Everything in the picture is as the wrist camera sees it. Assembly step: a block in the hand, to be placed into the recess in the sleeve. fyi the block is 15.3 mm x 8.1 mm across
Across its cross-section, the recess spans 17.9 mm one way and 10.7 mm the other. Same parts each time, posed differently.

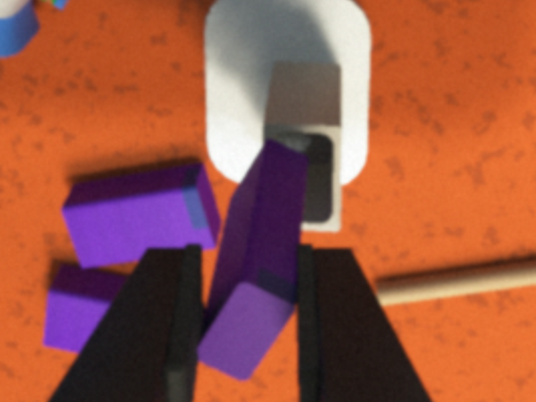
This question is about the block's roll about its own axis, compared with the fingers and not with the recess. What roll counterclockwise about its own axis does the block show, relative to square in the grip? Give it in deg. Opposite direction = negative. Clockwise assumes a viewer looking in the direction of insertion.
-27
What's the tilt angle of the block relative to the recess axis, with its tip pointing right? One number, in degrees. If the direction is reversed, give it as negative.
1
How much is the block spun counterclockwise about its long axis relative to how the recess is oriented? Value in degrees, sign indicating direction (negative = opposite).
-27
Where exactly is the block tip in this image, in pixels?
[268, 180]
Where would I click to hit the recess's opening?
[301, 178]
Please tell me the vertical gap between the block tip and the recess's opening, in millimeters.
1.0 mm

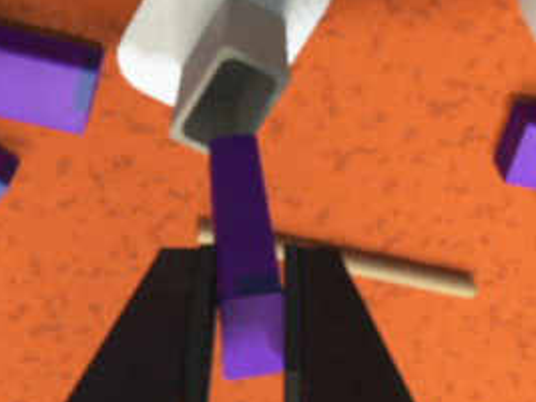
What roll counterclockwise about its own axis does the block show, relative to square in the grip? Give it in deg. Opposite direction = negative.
-1
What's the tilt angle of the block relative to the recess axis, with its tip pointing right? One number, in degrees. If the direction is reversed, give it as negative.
-8
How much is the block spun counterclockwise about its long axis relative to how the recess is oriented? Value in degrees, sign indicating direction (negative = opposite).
30
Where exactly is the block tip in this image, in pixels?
[233, 171]
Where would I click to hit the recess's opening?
[228, 107]
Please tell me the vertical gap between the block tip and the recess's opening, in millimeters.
5.7 mm

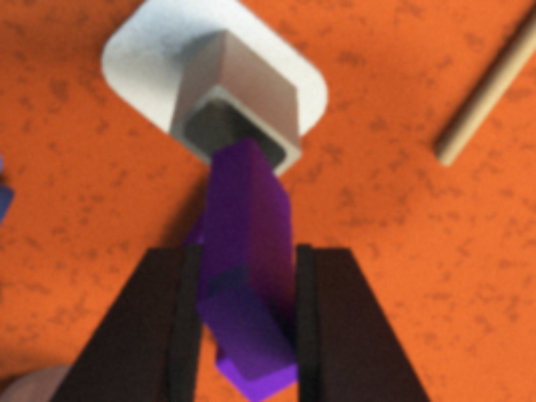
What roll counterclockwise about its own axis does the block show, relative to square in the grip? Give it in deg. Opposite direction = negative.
26
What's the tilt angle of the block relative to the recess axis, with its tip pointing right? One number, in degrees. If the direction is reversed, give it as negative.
-1
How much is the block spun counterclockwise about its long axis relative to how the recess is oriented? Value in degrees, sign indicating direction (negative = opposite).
-20
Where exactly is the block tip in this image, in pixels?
[251, 178]
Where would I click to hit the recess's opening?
[234, 143]
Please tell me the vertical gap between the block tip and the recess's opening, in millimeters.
6.3 mm

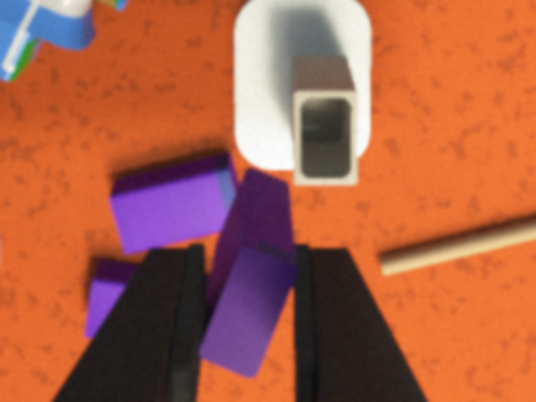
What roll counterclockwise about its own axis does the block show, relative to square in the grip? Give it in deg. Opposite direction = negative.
-23
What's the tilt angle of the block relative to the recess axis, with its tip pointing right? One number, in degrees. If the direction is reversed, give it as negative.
-1
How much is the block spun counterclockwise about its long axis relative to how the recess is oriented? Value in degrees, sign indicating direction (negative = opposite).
-23
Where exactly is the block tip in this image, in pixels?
[252, 216]
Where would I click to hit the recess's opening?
[325, 138]
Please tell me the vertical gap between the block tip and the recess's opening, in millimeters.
27.9 mm
